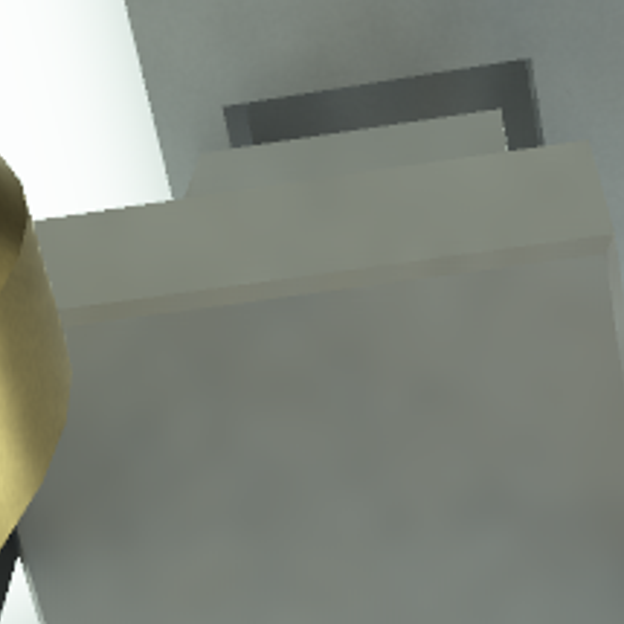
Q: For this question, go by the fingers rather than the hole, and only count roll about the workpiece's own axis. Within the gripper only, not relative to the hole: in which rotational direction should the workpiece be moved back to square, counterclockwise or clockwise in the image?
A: Clockwise
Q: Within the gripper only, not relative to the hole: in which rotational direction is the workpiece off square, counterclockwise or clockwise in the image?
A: Counterclockwise
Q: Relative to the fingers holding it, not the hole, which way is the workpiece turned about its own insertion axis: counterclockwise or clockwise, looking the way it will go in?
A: Counterclockwise
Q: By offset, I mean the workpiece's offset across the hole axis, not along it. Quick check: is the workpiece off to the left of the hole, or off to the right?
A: It's off to the left.
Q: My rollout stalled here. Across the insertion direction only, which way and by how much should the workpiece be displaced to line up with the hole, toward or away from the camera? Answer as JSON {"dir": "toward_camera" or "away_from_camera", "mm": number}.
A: {"dir": "toward_camera", "mm": 3.3}
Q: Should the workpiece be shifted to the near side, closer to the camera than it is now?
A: Yes
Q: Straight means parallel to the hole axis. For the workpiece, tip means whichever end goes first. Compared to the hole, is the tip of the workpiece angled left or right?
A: Right.
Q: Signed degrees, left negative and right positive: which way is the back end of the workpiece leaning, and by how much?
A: -2°
